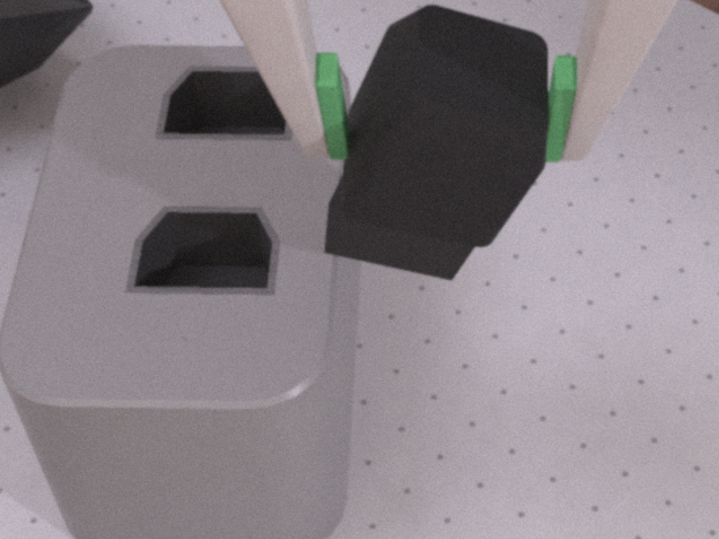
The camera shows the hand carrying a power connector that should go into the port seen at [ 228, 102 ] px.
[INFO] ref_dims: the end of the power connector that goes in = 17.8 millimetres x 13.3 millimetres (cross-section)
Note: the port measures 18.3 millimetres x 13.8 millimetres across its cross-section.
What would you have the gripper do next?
Swing the power connector's tail end 18° to the left and 10° away from the viewer, pivoting on its tip. Shift the power connector 21.2 mm to the left and 35.4 mm away from the viewer. Then push it straight in.
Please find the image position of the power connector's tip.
[390, 226]
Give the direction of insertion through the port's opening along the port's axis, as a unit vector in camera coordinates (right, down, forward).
[-0.01, 0.61, 0.79]
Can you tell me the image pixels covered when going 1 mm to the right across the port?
6.6
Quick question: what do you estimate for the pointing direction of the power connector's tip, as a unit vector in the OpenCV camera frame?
[-0.34, 0.48, 0.81]
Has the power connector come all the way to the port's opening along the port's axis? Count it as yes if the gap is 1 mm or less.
No
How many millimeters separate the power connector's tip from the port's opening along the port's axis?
8.0 mm
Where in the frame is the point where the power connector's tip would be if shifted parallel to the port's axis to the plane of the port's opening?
[392, 264]
